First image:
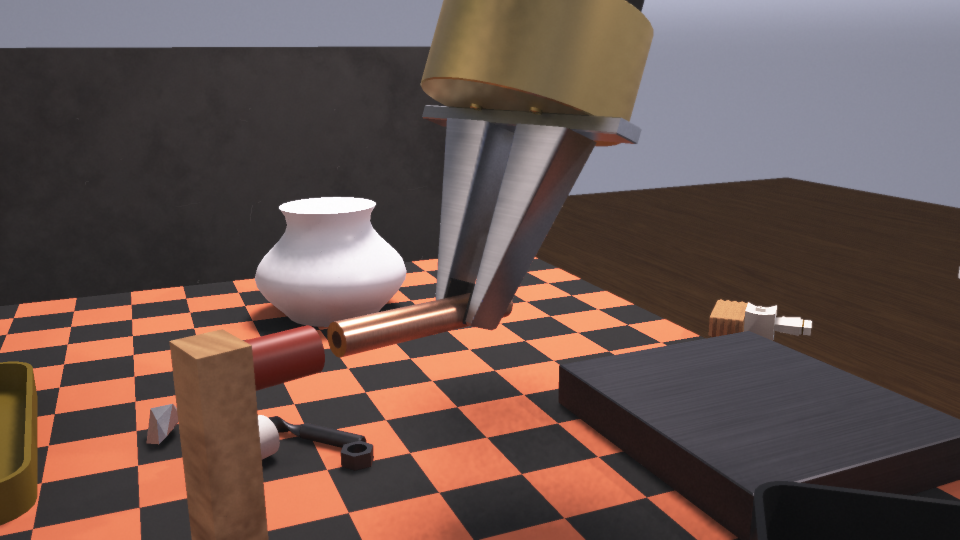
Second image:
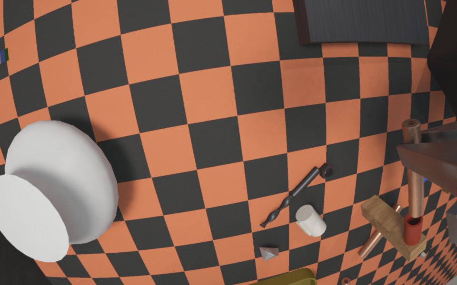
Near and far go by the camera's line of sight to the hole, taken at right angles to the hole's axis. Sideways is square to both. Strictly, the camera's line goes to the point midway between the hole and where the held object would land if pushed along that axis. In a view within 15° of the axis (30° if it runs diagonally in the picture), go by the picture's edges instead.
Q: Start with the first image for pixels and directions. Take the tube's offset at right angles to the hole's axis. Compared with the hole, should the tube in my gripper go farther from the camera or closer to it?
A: It should go farther from the camera.

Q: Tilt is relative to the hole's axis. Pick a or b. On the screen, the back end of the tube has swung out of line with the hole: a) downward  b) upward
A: a

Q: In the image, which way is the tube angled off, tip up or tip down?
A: Tip up

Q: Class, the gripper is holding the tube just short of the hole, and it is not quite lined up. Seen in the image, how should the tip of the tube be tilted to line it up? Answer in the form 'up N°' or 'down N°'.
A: down 1.6°

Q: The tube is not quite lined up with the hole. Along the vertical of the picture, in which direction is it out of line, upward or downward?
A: Upward

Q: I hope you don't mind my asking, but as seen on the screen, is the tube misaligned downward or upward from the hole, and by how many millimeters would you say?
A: Upward, 1.1 mm
